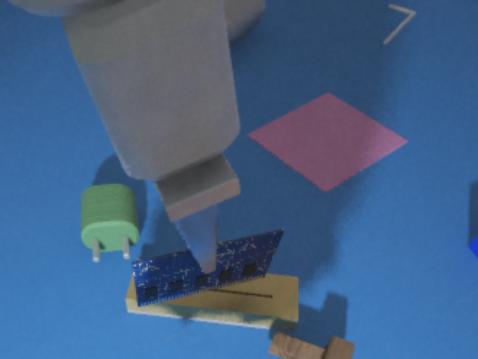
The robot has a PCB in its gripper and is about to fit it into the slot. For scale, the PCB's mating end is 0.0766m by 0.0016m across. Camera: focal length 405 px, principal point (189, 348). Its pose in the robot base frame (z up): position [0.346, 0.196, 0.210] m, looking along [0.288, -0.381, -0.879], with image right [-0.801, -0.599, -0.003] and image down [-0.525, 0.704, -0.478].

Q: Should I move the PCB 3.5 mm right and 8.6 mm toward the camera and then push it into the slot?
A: No. That move goes the wrong way. Swing the PCB's tail end 3° left and 11° away from the camera, pivoting on its leading end. Turn it 25° clockwise, as seen from its tail end. Shift the PCB 3.5 mm right and 8.6 mm away from the camera. Then push it straight in.

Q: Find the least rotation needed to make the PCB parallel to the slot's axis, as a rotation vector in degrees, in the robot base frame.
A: [8, 9, 0]

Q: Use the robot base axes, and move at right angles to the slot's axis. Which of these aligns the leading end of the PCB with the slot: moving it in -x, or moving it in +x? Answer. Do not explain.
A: +x

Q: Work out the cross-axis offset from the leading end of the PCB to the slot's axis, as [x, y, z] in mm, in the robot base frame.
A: [1.7, -9.1, -0.7]
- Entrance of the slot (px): (208, 289)
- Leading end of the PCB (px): (202, 291)
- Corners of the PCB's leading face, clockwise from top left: (140, 304), (260, 276), (261, 278), (141, 306)
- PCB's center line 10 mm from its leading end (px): (204, 282)
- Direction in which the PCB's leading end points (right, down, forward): [-0.06, 0.37, 0.93]
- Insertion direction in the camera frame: [-0.01, 0.55, 0.84]
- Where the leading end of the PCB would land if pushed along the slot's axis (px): (202, 299)
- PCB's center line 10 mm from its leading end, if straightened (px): (203, 279)
